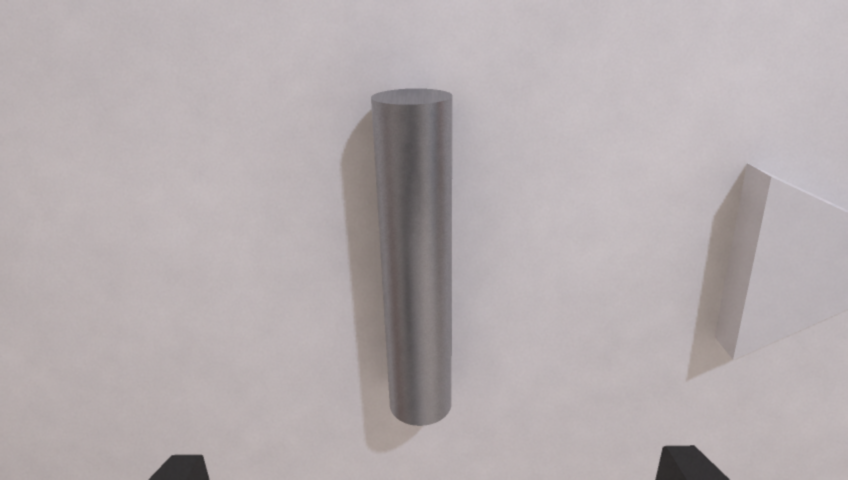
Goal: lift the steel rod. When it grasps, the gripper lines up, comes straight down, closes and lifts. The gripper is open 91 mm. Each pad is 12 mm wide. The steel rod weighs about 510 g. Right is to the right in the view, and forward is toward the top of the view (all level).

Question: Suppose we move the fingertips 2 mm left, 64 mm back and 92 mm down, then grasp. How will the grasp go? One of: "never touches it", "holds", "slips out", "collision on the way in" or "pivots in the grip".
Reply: slips out

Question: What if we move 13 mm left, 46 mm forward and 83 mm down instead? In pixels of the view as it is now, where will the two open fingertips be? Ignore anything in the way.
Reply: (236, 138) and (537, 131)

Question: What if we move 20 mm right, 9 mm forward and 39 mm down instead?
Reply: (333, 323) and (684, 315)

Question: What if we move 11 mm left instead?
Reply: (155, 471) and (606, 463)

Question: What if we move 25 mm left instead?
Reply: (84, 472) and (535, 463)

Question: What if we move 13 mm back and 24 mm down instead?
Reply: (250, 430) and (611, 423)
